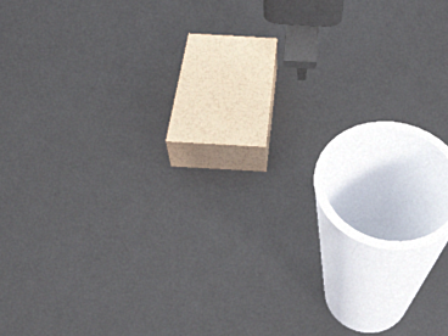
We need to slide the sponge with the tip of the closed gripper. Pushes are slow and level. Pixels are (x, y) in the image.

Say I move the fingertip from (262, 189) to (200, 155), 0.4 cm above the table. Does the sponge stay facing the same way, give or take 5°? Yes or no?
No
